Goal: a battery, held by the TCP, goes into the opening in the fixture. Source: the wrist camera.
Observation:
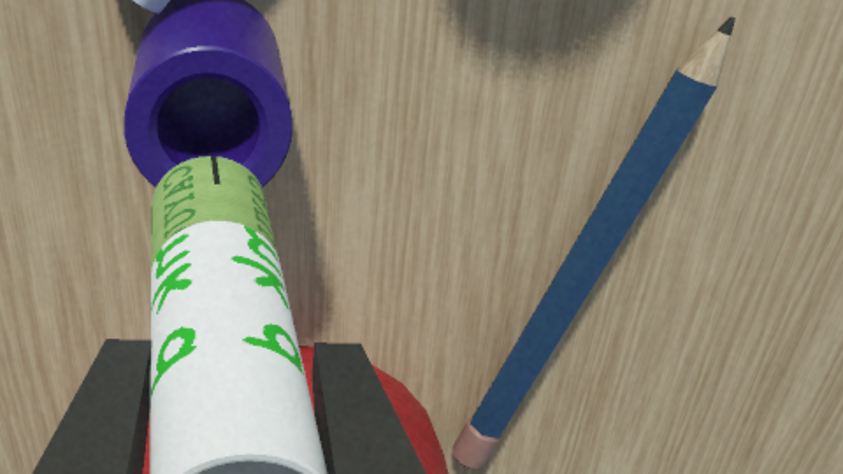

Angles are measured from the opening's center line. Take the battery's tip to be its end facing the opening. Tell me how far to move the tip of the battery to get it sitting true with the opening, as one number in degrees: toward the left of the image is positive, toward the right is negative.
-3°
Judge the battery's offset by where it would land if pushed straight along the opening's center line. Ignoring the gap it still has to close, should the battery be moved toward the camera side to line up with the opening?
No
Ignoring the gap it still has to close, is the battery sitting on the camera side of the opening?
Yes
